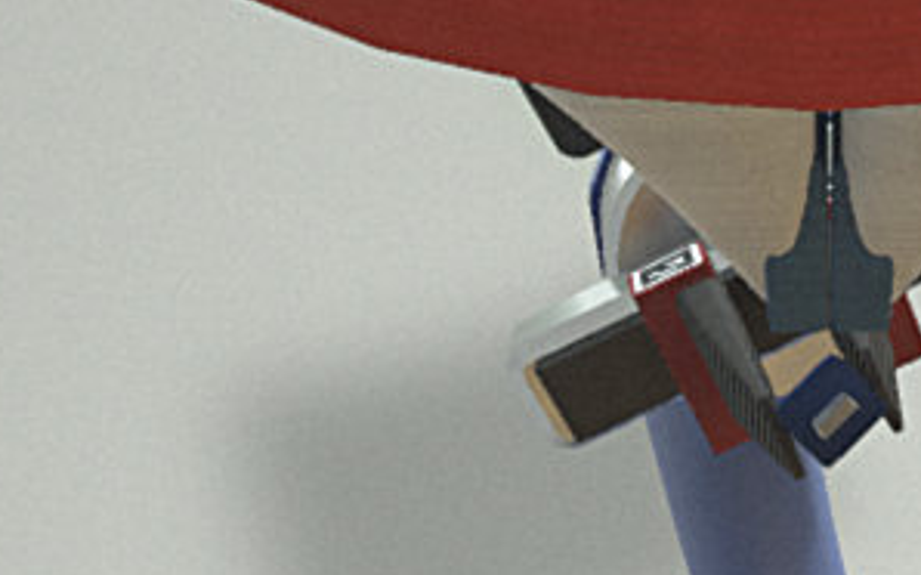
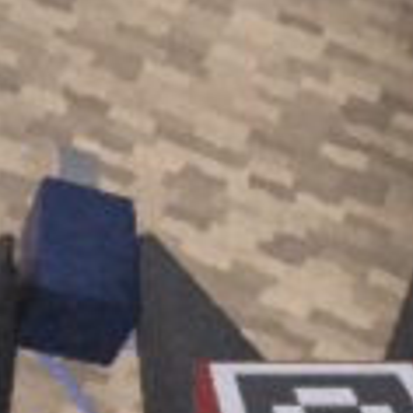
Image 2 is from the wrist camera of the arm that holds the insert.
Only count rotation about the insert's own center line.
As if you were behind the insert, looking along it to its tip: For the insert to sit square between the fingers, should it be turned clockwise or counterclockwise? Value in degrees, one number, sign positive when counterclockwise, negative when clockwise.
19.2

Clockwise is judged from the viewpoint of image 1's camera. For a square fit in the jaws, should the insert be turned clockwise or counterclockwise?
clockwise

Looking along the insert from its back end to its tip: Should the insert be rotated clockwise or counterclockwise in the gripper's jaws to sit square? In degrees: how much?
counterclockwise, 19.2 degrees
